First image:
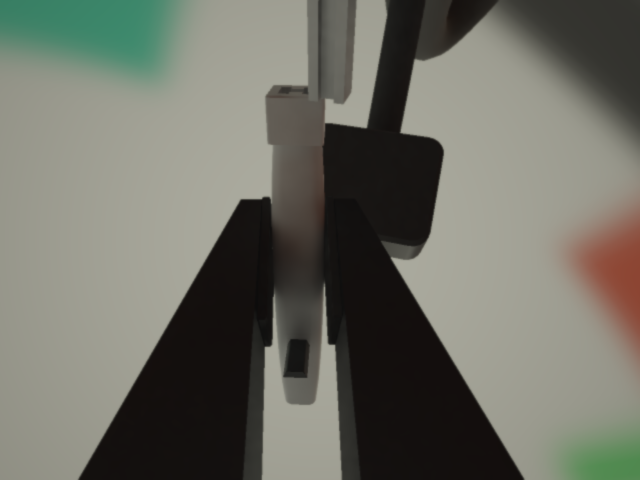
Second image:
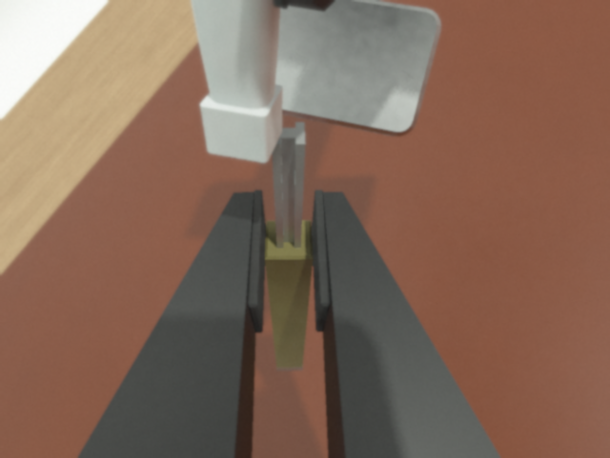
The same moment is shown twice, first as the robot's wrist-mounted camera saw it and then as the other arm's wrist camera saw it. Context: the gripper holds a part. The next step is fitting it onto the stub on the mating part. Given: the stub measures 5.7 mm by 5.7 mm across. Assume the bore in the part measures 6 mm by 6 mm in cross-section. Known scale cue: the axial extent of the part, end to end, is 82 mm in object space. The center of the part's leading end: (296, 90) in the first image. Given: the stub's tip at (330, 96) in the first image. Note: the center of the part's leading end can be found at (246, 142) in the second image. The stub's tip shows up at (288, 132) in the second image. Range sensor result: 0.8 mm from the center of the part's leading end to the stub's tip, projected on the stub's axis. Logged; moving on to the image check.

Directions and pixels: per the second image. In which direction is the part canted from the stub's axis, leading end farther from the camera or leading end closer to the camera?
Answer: closer

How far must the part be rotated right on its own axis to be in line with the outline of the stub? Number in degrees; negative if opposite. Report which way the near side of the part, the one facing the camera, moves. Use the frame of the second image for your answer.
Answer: 14

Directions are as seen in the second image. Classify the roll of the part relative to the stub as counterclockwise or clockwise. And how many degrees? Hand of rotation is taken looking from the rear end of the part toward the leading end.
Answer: 14 deg clockwise

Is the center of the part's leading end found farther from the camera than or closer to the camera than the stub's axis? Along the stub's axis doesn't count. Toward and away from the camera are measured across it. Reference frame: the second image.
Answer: closer

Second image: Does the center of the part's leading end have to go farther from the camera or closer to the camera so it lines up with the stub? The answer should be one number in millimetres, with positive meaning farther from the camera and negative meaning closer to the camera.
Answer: 3

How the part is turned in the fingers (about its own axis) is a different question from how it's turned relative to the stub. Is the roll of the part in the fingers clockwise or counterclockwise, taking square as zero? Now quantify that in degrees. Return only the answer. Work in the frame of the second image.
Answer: 5 deg counterclockwise

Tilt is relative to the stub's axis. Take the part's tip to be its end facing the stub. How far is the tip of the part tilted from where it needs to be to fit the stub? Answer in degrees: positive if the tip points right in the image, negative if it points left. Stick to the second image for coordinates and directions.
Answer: -2°

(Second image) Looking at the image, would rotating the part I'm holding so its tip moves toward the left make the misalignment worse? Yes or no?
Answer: Yes

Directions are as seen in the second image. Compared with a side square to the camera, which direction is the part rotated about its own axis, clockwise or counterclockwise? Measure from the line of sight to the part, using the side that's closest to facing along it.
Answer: clockwise
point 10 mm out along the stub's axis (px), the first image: (329, 152)
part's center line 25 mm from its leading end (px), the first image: (298, 217)
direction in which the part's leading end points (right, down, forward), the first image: [0.02, -0.85, -0.52]
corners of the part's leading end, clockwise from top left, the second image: (228, 121), (282, 131), (266, 164), (206, 153)
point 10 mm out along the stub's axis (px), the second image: (287, 80)
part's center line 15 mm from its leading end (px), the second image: (240, 47)
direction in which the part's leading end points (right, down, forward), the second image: [-0.06, 0.69, 0.73]
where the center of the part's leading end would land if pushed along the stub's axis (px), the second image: (246, 145)
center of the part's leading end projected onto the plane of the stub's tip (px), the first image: (296, 85)

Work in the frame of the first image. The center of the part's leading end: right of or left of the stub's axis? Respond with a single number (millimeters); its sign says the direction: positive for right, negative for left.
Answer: -6
